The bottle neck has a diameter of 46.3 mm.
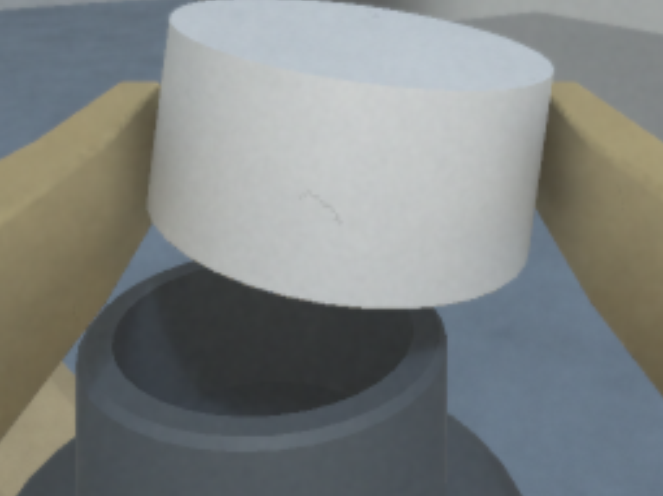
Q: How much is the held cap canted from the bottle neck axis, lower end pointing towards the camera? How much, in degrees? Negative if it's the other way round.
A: -1
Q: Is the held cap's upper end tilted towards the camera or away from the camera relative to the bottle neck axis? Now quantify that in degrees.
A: Towards, 1°
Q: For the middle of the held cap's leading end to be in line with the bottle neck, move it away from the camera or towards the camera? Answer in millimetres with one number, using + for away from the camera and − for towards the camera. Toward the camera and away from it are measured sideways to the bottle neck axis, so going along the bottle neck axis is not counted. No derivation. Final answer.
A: -5
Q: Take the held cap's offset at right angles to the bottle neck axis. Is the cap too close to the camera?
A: No.
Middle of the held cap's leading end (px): (337, 210)
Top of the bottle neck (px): (265, 324)
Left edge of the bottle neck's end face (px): (90, 329)
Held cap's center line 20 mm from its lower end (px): (357, 63)
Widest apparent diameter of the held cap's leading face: 384 px
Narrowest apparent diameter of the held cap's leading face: 157 px
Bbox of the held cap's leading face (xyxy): [147, 144, 528, 310]
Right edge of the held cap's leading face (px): (521, 230)
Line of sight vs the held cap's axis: 68°
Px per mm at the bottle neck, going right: 7.8
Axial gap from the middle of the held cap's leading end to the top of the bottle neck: 13 mm
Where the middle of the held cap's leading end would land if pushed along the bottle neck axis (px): (337, 304)
